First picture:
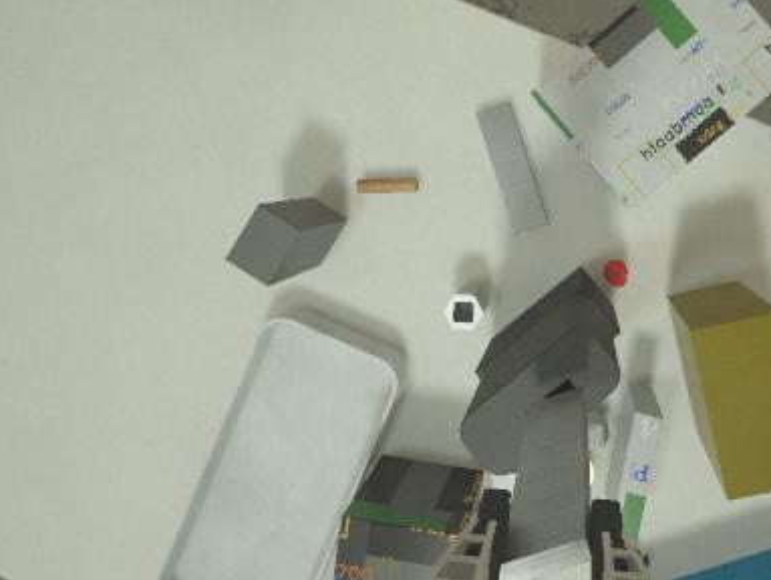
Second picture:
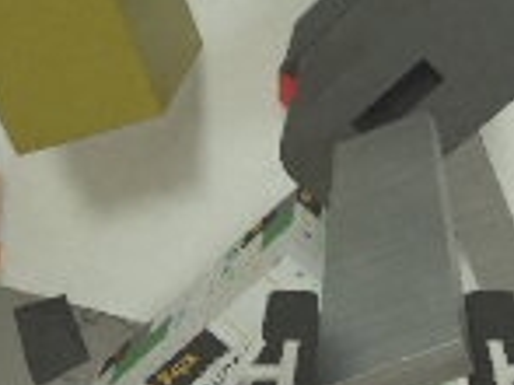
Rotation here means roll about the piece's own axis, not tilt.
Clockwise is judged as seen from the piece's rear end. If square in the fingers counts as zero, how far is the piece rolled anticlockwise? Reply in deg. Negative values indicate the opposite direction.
23.5
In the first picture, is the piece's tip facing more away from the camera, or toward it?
away
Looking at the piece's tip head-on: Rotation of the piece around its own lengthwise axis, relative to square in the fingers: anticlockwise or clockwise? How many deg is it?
23.5 degrees clockwise
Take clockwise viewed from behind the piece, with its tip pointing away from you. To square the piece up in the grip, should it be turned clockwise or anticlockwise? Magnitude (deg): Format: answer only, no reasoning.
23.5 degrees clockwise
